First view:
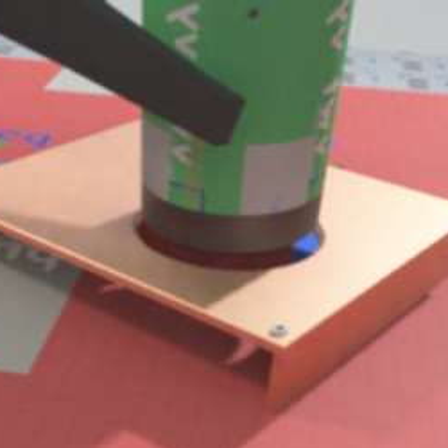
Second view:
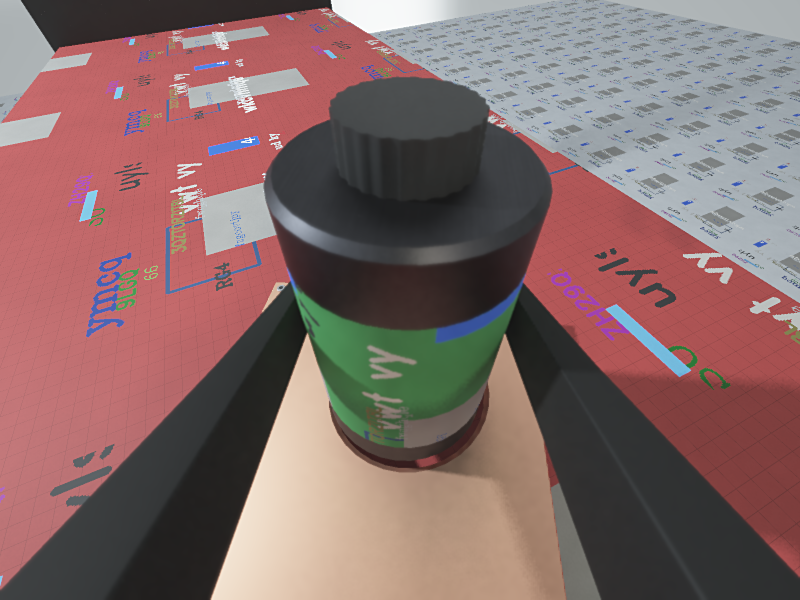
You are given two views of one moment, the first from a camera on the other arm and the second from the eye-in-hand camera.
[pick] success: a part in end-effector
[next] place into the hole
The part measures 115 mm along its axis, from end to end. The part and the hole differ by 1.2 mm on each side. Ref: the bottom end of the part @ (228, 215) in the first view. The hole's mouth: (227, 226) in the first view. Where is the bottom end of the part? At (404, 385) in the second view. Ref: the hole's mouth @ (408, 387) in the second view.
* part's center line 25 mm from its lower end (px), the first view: (234, 146)
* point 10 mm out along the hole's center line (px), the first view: (230, 200)
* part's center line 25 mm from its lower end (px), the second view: (405, 353)
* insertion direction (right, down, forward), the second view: [0.05, 0.67, 0.74]
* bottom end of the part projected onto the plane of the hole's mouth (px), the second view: (405, 389)
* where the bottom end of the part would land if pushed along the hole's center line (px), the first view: (227, 225)

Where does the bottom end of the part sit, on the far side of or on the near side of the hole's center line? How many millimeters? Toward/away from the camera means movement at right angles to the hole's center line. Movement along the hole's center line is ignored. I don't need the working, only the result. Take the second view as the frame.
1 mm to the near side

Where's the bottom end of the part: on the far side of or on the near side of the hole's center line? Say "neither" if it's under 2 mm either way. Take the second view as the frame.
neither

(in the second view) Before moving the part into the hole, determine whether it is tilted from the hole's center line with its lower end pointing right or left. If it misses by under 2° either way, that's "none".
left

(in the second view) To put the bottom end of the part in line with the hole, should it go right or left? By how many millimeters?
1 mm right

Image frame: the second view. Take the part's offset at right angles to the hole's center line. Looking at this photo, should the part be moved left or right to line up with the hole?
It should be moved right.
